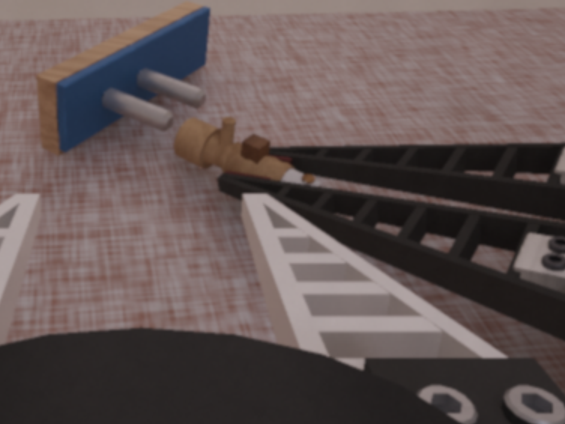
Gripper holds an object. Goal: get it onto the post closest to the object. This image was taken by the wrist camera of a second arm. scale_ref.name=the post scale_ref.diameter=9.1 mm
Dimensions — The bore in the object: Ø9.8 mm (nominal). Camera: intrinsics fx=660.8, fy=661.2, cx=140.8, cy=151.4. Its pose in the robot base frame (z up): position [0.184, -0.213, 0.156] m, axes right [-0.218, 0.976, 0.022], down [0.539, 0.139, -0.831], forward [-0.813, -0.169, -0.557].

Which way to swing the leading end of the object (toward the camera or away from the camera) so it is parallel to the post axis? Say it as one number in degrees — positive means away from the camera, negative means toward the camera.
-2.4
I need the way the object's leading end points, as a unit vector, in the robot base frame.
[-0.47, -0.88, 0.00]
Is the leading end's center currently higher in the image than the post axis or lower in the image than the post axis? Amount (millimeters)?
Lower, 2.8 mm
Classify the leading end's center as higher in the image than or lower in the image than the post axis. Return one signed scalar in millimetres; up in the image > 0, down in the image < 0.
-2.8
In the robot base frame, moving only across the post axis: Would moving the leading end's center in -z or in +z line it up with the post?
+z
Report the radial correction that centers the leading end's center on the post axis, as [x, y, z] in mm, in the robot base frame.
[1.4, -0.6, 4.7]
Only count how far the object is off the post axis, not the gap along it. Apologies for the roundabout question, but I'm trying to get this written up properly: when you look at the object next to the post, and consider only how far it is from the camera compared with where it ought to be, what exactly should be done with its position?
Move it closer to the camera
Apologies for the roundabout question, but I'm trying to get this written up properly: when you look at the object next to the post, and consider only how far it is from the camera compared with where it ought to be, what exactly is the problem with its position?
It's too far from the camera
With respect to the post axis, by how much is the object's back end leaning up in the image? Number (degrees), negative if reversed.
-1.9
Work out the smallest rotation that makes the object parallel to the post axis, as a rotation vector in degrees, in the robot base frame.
[0, 0, 3]
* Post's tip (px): (170, 122)
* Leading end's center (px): (186, 137)
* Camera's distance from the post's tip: 27.4 cm
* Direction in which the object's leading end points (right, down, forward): [-0.76, -0.38, 0.53]
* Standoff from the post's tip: 7.4 mm
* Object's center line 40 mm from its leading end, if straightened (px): (272, 172)
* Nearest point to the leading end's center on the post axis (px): (184, 128)
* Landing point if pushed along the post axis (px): (171, 130)
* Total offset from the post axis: 4.9 mm
